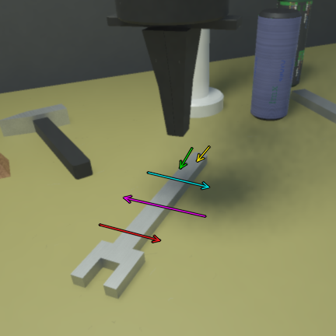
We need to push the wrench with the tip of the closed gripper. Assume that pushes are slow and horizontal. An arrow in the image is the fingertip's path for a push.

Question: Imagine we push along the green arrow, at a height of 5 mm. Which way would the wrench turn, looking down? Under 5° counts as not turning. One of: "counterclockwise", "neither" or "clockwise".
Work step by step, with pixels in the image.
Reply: The push goes from (192, 148) to (180, 167).
In the image, it goes mostly down.
The center of mass is at (155, 212).
The push's line passes through the center of mass.
Pushing down, through the center of mass, slides it with almost no turn.
Answer: neither
